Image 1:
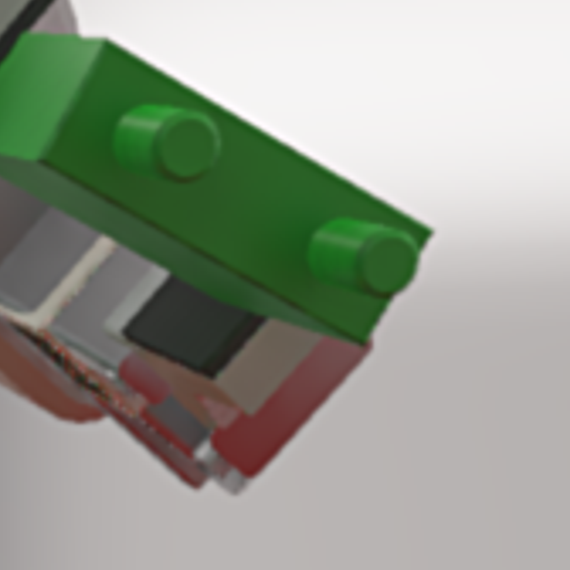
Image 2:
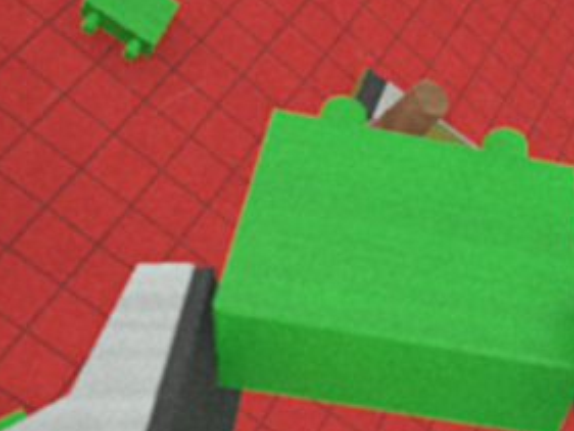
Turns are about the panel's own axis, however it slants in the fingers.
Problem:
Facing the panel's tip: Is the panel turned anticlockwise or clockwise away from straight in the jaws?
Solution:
Anticlockwise
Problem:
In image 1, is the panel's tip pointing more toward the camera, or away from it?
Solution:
Toward
